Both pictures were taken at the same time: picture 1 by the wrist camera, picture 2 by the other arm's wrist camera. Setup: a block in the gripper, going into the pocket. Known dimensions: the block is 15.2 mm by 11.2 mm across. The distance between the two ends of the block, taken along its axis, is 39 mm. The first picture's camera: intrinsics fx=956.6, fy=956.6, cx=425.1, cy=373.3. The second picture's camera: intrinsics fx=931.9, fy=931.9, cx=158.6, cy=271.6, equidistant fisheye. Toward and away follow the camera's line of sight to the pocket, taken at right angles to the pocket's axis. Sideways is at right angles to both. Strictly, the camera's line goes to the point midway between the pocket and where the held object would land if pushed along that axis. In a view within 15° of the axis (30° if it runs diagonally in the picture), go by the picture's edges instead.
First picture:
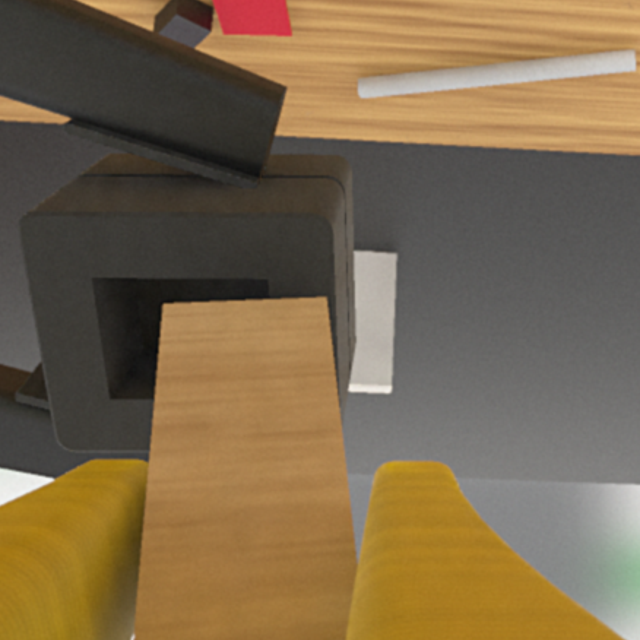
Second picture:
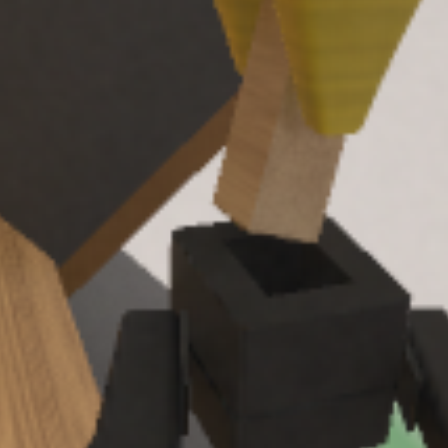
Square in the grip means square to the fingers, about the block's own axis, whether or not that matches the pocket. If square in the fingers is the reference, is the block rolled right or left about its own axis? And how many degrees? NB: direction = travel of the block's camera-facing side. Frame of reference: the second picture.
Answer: 3° left
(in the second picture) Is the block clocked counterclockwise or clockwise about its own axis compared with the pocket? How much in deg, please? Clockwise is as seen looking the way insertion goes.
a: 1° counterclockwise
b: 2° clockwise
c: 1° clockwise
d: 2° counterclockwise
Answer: b
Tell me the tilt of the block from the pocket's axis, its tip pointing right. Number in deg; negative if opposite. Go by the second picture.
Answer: -11
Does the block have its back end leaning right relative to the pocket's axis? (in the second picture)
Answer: Yes
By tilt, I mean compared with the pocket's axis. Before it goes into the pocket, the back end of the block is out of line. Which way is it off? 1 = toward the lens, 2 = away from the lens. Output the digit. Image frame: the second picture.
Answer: 2
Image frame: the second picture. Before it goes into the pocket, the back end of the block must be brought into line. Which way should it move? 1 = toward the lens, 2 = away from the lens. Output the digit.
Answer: 1
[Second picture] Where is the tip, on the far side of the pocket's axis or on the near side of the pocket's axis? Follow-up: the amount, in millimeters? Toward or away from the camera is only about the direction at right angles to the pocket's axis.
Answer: 5.9 mm to the far side
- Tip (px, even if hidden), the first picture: (249, 342)
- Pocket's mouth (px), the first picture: (186, 340)
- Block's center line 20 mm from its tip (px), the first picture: (252, 495)
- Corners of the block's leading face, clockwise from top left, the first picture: (169, 304), (320, 298), (322, 377), (181, 384)
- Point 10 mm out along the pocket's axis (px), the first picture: (162, 383)
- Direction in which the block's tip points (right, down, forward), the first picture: [-0.15, -0.66, 0.73]
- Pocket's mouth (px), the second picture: (286, 260)
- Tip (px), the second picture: (262, 224)
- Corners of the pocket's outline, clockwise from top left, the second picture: (222, 240), (302, 229), (354, 282), (267, 297)
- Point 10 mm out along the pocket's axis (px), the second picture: (290, 198)
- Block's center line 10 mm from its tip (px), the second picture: (278, 161)
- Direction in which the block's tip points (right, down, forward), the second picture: [-0.23, 0.94, 0.27]
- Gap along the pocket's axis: 2.7 mm
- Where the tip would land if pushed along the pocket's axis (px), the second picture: (261, 240)
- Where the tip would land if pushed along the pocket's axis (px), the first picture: (253, 332)
